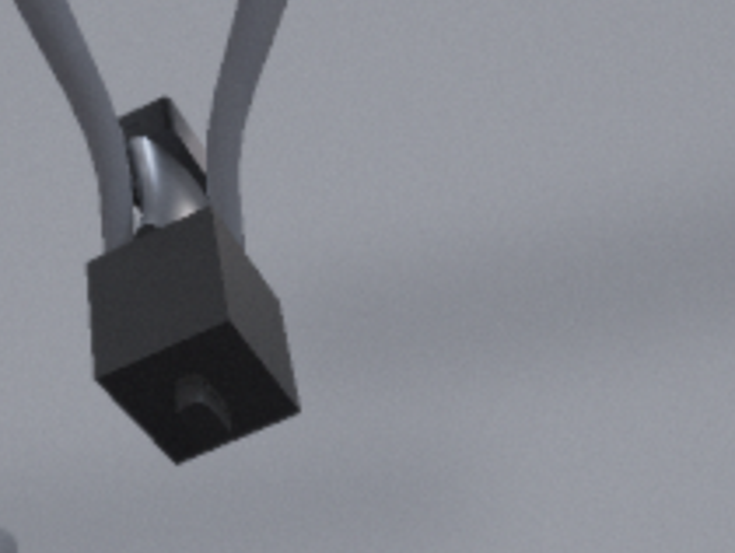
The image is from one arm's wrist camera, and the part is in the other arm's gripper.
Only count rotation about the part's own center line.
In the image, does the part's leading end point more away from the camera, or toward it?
toward
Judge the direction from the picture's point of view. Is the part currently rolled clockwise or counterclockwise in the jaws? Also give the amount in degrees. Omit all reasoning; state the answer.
counterclockwise, 28 degrees
